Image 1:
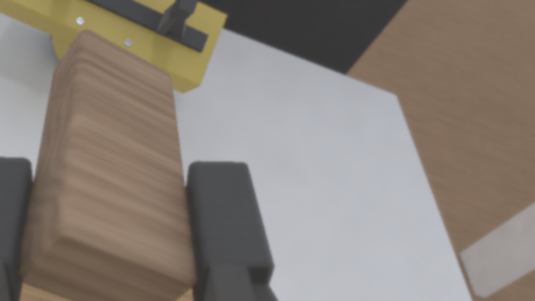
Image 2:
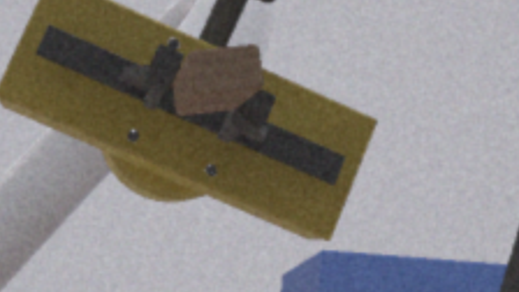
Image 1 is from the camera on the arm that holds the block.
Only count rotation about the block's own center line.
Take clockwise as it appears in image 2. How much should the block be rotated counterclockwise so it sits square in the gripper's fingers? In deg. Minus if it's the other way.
-31

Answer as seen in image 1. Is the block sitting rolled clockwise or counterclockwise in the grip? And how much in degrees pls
clockwise, 31°
